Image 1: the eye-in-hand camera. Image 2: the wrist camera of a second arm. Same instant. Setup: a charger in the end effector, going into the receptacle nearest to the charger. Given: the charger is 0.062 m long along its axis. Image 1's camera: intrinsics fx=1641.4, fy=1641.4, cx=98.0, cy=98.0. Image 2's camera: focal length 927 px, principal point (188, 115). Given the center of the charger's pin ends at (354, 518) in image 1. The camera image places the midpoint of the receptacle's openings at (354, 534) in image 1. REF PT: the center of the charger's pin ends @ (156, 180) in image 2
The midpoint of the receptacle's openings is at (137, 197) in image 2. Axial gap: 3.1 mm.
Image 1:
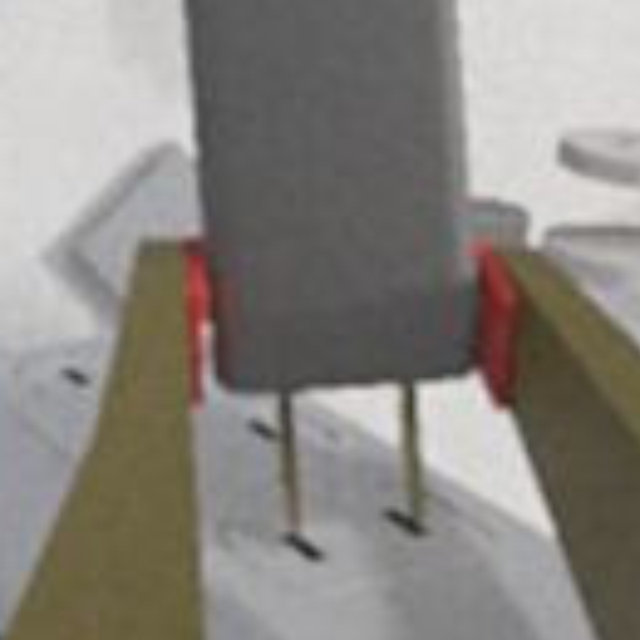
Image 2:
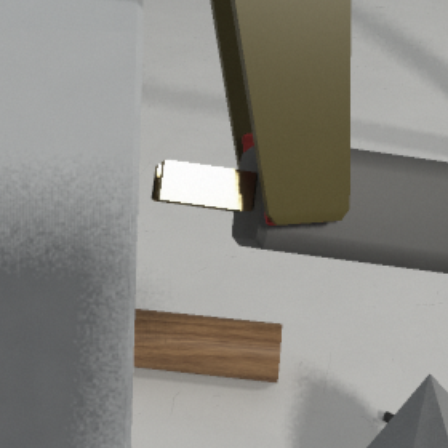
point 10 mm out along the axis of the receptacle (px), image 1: (353, 445)
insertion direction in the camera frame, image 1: [0.03, 0.98, 0.17]
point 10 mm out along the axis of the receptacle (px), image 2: (198, 198)
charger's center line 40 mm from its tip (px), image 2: (389, 212)
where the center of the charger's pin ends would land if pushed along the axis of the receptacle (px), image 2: (137, 180)
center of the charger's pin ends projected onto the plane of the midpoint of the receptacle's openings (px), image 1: (354, 546)
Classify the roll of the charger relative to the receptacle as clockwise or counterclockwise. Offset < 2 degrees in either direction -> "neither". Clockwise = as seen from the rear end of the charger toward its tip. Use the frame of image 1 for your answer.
clockwise
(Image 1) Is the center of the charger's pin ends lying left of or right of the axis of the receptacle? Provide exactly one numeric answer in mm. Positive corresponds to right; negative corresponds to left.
0.0
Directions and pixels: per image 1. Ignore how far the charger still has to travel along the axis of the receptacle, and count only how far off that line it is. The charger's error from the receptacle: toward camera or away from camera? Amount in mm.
Toward camera, 2.8 mm.
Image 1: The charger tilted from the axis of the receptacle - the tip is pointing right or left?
right
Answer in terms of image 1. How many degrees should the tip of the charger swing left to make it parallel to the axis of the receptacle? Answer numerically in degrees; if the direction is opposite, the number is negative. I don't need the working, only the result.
4
